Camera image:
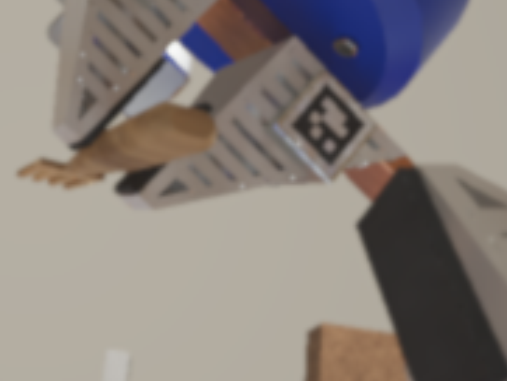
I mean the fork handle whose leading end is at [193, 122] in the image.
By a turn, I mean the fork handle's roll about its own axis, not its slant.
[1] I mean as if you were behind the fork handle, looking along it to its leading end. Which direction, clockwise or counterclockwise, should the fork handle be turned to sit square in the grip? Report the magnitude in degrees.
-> Counterclockwise, 29 degrees
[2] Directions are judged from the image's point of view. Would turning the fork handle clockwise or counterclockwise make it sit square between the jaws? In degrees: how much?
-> Clockwise, 29 degrees
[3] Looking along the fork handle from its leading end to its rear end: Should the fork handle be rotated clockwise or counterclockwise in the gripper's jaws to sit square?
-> Clockwise
